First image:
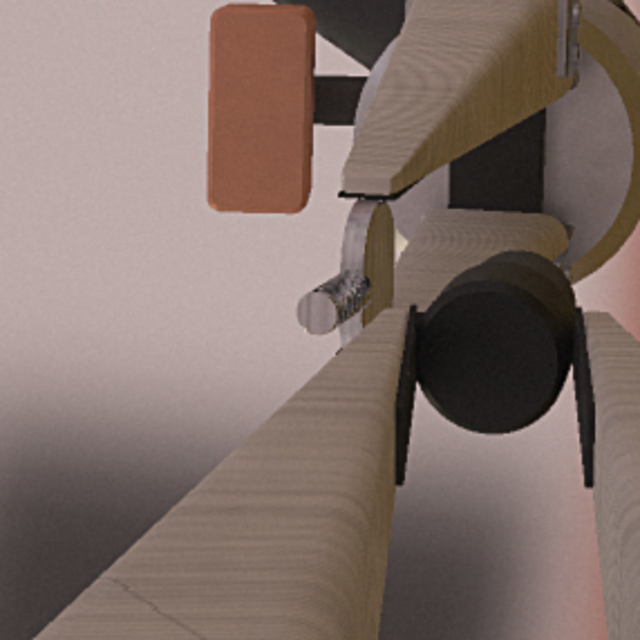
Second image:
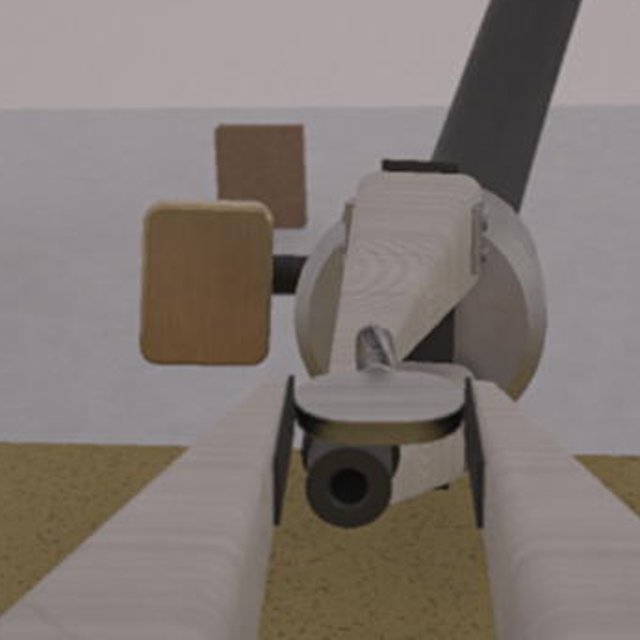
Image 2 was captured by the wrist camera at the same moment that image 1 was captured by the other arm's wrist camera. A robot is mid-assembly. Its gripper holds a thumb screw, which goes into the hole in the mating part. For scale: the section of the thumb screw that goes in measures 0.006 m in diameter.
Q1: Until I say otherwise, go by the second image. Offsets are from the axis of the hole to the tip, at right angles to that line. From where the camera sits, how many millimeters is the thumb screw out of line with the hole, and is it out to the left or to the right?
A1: 3.0 mm, to the right

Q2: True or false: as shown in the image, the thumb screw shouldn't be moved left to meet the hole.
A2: False

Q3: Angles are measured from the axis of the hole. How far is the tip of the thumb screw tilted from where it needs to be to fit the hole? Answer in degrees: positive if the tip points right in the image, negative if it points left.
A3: -2°

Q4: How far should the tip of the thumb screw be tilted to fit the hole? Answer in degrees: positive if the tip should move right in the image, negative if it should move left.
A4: +2°

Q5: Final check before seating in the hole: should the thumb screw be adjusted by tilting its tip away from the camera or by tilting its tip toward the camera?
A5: It should be adjusted by tilting its tip 2° away from the camera.

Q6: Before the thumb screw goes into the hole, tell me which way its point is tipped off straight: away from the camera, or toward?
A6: Toward

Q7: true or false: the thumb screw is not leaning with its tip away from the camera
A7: true

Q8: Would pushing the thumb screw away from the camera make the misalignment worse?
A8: No

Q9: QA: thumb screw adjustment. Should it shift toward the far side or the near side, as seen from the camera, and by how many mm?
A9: Far side, 27.2 mm

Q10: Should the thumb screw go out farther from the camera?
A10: Yes
